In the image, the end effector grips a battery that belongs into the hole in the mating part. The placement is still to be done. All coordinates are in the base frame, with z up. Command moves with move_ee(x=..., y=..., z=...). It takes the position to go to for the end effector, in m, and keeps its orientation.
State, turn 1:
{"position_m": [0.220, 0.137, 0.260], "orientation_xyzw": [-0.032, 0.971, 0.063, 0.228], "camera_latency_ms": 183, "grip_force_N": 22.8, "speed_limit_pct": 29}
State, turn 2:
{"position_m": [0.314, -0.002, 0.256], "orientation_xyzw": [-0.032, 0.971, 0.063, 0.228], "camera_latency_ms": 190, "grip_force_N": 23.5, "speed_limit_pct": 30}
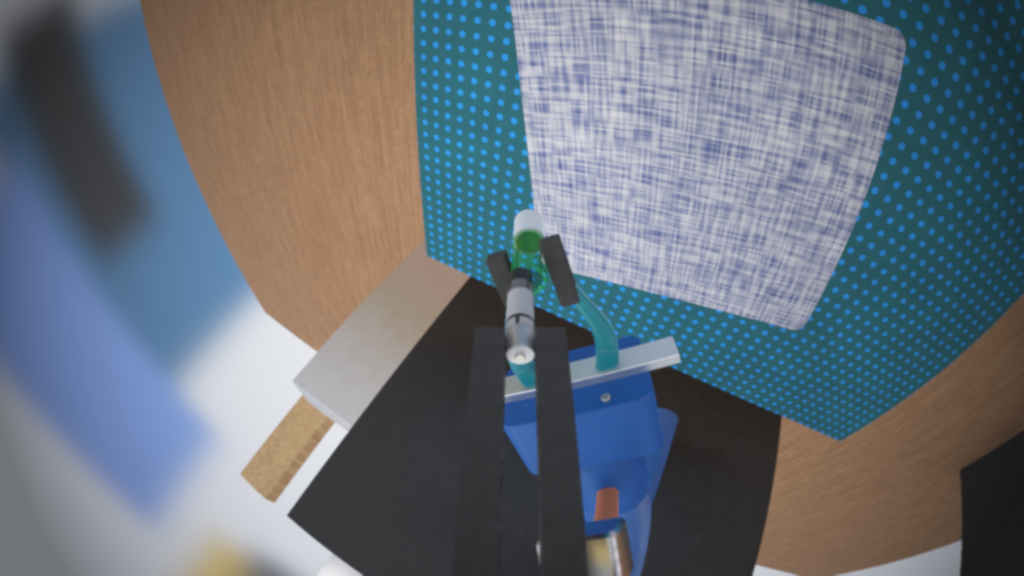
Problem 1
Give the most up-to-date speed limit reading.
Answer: 30%
